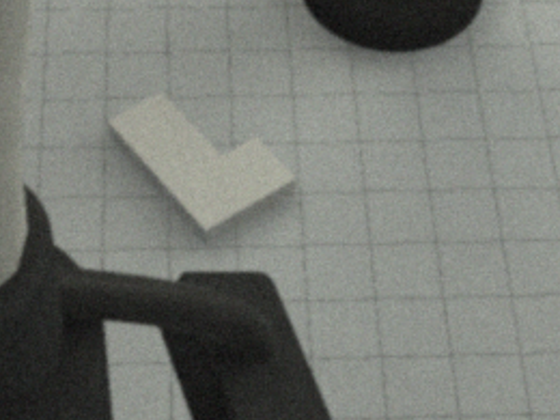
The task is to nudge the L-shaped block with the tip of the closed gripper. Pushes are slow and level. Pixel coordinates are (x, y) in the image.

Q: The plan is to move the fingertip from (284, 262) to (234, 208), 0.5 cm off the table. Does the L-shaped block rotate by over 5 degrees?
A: No
